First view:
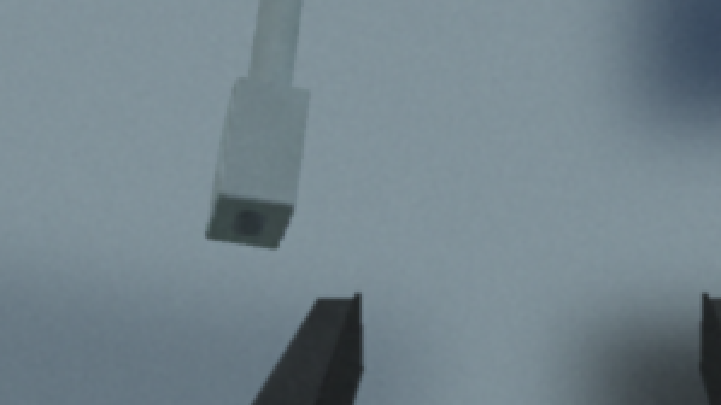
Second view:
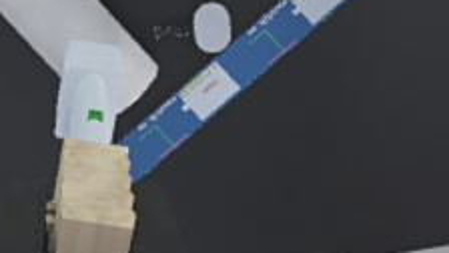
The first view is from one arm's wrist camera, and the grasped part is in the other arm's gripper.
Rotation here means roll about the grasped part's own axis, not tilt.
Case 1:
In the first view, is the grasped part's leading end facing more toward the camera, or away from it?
Toward

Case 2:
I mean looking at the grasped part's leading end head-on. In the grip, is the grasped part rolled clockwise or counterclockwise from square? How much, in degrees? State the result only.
Counterclockwise, 9°

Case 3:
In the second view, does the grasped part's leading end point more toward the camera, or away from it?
Away
